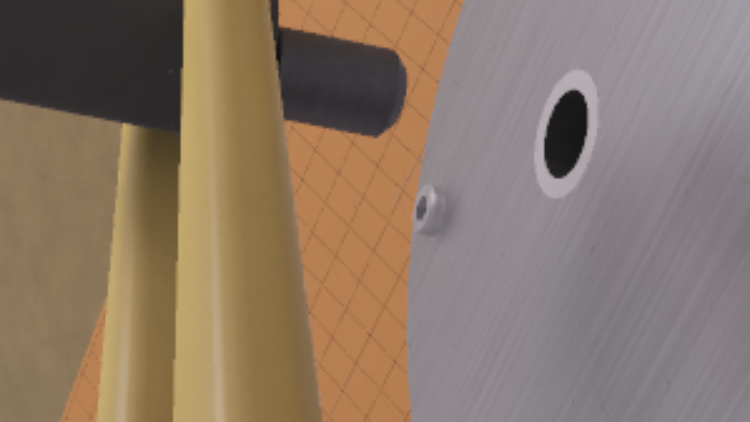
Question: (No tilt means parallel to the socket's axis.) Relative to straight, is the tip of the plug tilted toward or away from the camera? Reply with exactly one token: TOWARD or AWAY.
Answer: TOWARD
